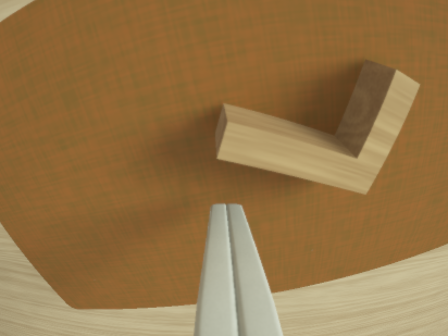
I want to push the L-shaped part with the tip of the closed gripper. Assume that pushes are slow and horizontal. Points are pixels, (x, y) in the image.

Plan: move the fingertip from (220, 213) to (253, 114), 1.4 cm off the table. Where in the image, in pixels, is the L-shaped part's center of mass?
(328, 134)

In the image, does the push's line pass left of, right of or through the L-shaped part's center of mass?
Left of it

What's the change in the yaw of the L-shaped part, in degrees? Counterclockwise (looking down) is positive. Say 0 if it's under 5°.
-23
